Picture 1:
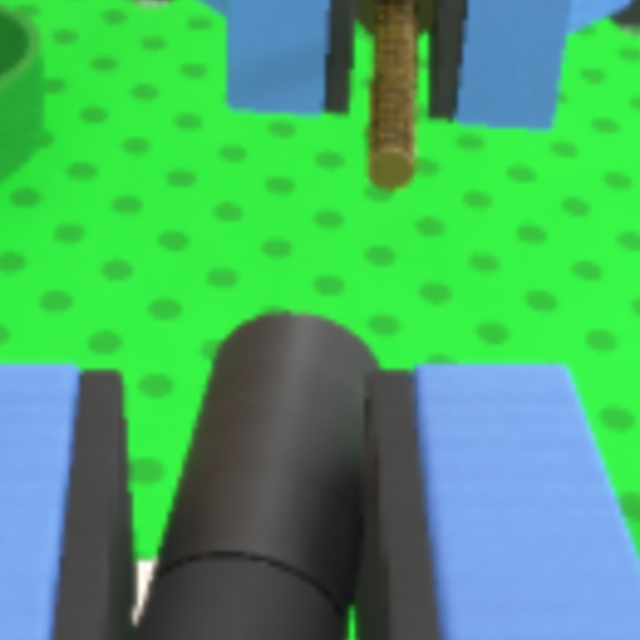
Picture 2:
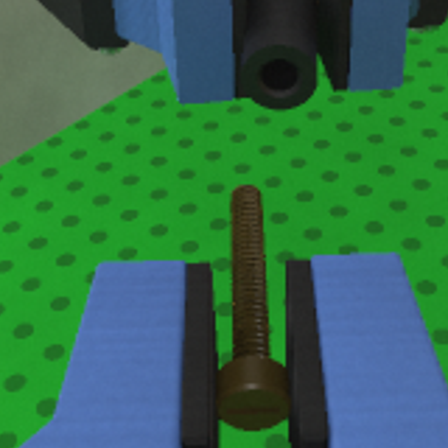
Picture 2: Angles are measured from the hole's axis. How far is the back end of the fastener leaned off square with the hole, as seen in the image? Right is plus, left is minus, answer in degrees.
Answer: 4.3°

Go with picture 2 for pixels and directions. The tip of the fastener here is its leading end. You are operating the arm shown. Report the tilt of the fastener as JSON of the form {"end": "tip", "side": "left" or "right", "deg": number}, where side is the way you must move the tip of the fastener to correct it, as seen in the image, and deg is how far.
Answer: {"end": "tip", "side": "right", "deg": 4.3}

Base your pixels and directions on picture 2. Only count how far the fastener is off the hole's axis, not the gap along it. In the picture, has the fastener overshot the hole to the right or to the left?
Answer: It has overshot to the left.
